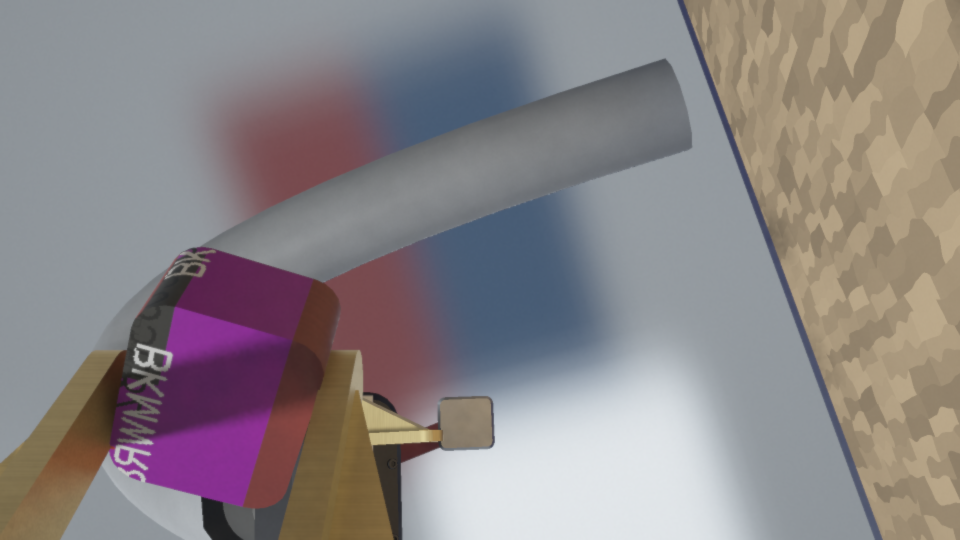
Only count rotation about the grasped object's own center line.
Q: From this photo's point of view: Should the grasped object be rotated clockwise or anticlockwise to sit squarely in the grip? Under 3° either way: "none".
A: Anticlockwise
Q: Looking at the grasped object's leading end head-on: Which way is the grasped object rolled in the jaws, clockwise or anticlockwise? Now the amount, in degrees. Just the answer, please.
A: 20° anticlockwise
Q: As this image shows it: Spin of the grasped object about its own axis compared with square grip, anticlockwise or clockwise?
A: Clockwise
